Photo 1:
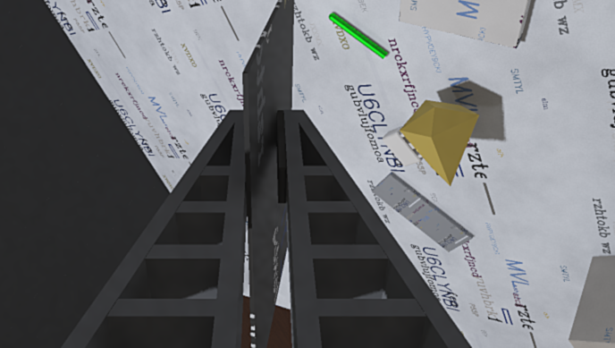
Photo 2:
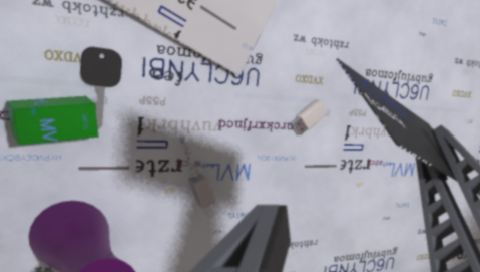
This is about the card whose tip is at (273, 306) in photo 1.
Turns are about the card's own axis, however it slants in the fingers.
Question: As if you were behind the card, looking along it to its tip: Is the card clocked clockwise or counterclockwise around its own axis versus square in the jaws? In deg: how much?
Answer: 10° clockwise
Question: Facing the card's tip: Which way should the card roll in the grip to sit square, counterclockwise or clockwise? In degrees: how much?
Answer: 10° clockwise
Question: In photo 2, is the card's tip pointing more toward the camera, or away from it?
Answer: toward
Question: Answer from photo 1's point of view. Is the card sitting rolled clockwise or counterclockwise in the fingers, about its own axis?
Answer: clockwise
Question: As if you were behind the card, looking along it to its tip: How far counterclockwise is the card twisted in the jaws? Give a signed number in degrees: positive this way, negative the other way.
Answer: -10
